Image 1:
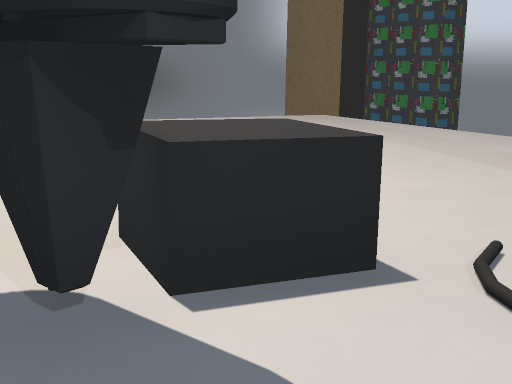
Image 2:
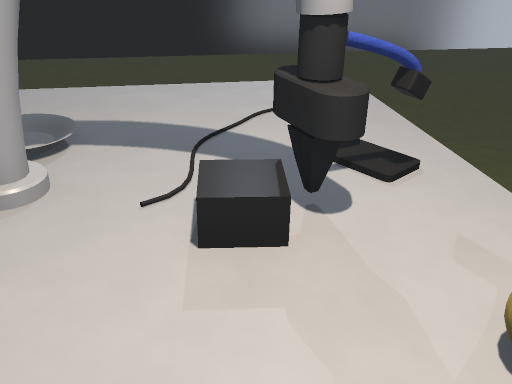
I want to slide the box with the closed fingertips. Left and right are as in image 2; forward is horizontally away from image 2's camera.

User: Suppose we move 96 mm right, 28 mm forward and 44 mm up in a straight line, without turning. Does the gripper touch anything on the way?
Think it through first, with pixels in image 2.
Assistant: Path of the gripper's tip: (311, 190) to (398, 144)
Height above the table: 11 mm to 54 mm
Nothing is in the way.
Answer: No
